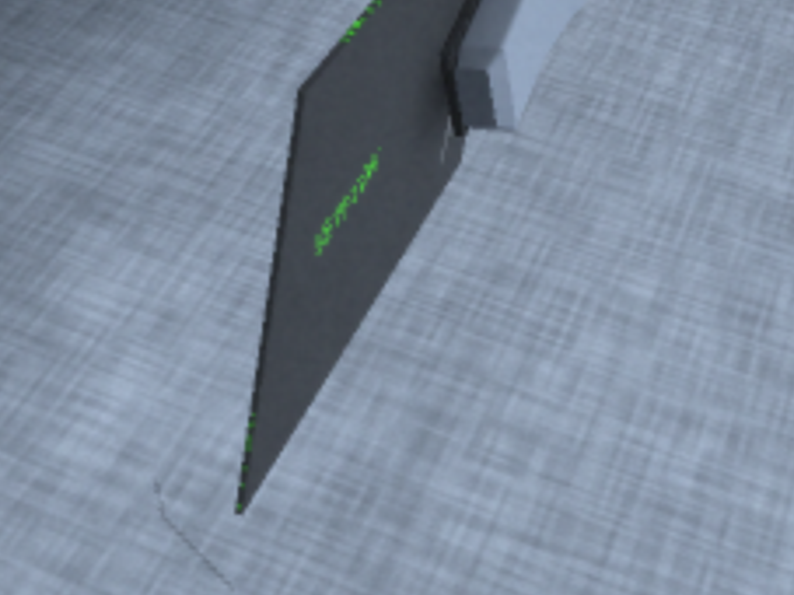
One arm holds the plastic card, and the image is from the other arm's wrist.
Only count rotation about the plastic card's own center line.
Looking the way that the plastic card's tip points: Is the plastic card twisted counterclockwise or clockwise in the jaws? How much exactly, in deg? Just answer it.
Counterclockwise, 15 degrees

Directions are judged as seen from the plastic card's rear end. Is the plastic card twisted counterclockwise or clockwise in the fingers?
Counterclockwise
